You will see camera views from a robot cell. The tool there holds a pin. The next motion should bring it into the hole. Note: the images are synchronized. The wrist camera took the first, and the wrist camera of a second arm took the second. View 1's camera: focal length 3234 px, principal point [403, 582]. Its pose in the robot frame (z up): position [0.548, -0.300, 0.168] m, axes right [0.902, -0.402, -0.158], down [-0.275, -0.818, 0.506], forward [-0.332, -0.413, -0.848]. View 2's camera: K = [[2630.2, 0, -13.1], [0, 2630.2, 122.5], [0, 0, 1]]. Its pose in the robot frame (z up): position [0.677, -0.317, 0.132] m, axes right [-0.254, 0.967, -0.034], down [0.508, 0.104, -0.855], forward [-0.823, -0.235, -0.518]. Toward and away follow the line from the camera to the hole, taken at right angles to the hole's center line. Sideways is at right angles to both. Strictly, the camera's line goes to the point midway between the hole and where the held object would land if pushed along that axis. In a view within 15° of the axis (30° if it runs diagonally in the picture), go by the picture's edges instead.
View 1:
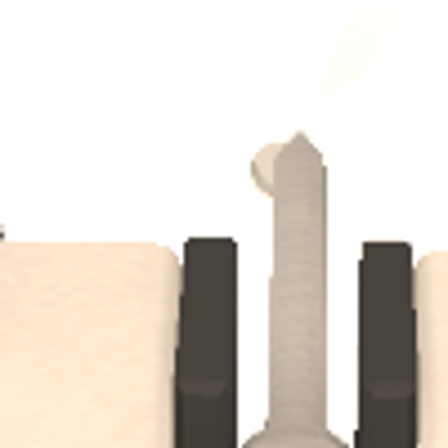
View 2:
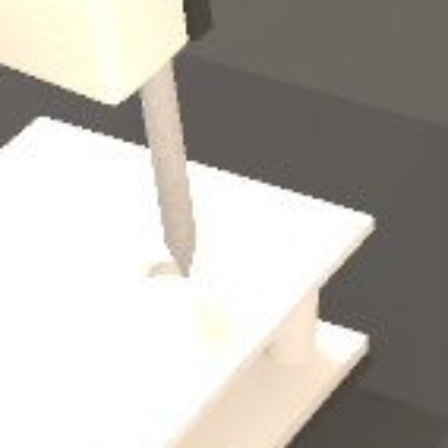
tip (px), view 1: [300, 134]
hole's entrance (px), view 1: [280, 172]
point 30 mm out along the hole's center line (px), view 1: [166, 411]
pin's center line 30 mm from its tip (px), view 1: [296, 385]
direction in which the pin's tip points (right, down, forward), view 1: [-0.02, -0.53, 0.85]
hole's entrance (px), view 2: [167, 270]
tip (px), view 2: [186, 276]
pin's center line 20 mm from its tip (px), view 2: [159, 101]
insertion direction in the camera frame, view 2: [0.03, 0.85, 0.52]
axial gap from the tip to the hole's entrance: 1.3 mm
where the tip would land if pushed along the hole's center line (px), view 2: [186, 288]
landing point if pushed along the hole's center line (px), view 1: [304, 125]
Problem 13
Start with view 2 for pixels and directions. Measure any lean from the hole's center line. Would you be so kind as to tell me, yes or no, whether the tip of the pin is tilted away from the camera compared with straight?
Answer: Yes
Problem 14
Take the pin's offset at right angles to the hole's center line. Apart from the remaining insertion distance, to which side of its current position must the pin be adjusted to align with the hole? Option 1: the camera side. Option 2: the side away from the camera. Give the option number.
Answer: 2
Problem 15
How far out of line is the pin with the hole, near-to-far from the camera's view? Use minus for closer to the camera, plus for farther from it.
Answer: -2.9 mm
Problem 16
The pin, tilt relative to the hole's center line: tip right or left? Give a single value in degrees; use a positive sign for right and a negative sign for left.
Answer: 6.9
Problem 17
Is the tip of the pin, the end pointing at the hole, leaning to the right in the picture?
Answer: Yes
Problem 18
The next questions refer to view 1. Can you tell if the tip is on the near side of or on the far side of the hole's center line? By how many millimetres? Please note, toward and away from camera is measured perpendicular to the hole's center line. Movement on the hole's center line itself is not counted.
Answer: near side, 3.4 mm
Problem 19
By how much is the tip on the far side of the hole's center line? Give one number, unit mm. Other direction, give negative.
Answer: -3.4
